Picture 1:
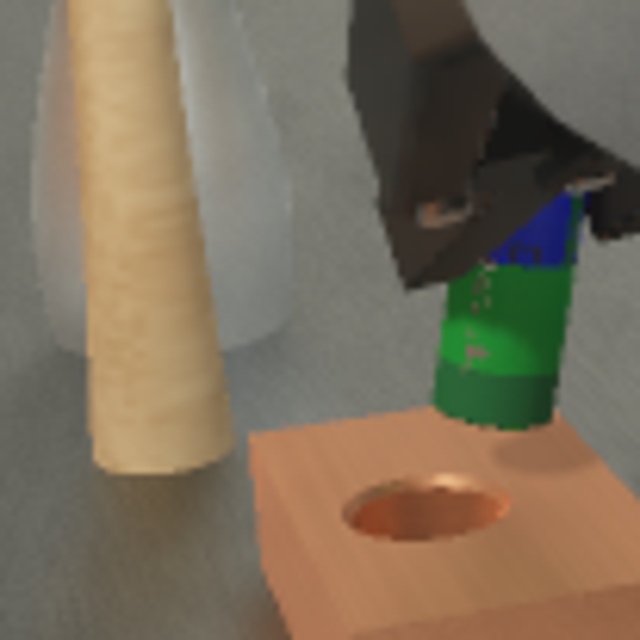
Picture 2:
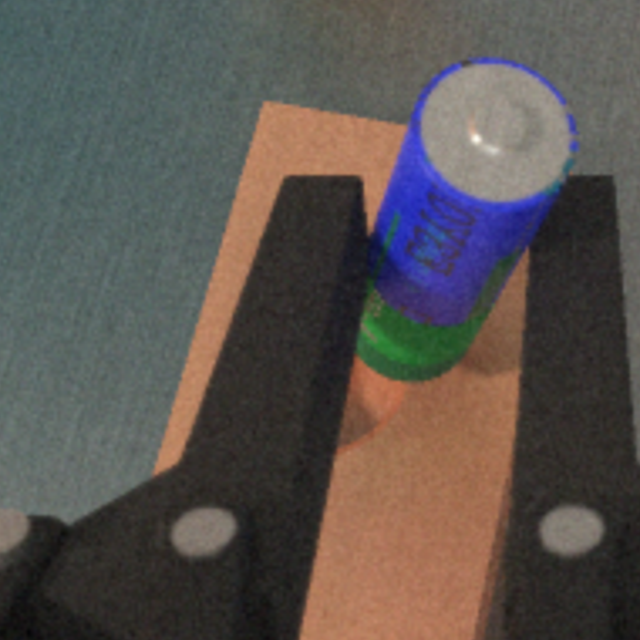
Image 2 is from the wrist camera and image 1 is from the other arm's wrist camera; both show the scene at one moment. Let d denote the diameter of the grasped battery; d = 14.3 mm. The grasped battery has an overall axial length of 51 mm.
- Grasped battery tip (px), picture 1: [491, 412]
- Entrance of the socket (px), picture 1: [426, 507]
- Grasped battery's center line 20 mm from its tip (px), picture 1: [516, 247]
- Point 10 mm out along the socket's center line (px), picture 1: [420, 425]
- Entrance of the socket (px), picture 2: [320, 374]
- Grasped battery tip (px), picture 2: [409, 320]
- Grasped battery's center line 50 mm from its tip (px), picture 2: [496, 131]
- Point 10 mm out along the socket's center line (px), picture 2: [310, 342]
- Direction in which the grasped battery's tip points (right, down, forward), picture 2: [-0.25, 0.39, 0.88]
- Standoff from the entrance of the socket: 8.4 mm
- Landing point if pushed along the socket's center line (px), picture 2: [414, 347]
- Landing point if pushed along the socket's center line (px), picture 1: [495, 478]
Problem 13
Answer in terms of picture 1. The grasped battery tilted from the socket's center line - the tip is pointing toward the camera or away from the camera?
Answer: Toward
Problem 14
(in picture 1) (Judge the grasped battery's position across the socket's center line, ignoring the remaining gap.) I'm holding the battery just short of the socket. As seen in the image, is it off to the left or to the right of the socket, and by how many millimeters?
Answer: To the right, 8.2 mm
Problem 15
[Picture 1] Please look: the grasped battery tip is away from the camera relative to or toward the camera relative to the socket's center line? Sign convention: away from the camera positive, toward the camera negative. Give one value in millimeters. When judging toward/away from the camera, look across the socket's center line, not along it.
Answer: 7.1
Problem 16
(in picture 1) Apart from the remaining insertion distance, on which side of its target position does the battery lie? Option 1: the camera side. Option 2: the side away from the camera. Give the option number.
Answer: 2
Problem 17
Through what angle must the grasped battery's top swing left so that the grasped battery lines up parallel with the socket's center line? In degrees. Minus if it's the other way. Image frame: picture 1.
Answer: 12
